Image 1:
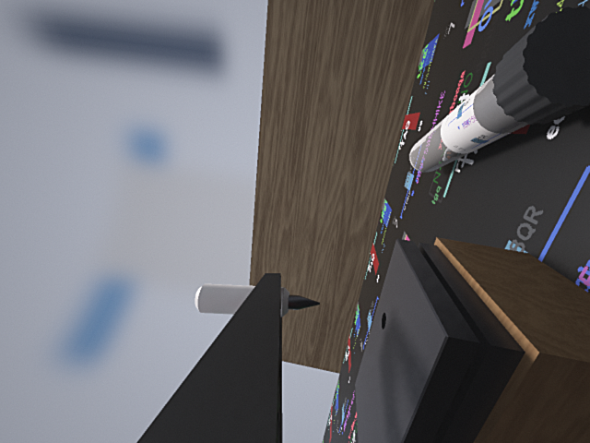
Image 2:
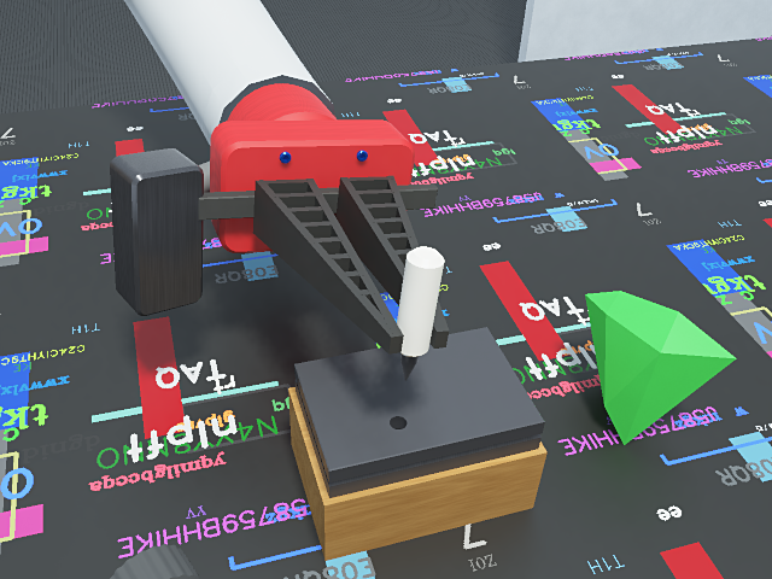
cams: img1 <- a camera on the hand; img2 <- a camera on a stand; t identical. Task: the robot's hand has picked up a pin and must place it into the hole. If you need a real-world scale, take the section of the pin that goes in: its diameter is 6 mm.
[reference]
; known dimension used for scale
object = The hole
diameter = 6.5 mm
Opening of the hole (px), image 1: (383, 320)
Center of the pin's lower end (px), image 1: (319, 303)
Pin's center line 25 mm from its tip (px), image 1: (260, 300)
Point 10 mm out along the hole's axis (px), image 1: (358, 315)
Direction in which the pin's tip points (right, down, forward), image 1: [1.00, 0.04, -0.03]
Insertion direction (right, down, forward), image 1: [0.98, 0.17, -0.08]
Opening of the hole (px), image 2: (398, 422)
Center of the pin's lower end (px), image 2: (405, 379)
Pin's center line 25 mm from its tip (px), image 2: (415, 320)
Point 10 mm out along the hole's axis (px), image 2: (399, 404)
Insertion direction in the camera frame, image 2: [-0.03, 0.77, 0.64]
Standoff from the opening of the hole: 26 mm
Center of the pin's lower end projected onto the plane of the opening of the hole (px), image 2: (401, 429)
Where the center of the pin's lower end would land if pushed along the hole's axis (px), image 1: (382, 315)
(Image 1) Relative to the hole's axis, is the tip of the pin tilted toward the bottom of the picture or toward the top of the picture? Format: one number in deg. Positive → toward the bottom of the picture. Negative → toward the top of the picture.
-8
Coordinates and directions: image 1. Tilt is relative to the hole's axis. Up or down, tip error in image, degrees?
Up 8°
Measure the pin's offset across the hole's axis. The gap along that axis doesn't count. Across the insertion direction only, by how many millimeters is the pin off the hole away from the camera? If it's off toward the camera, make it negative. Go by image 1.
+3 mm
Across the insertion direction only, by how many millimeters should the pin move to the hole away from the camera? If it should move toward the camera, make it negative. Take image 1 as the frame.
-3 mm
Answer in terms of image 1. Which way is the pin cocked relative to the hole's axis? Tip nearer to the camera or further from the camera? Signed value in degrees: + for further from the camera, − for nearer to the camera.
0
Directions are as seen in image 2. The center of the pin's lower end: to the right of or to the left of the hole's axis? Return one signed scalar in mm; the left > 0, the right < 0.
-2
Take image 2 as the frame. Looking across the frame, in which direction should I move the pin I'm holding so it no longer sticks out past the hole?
To the left.
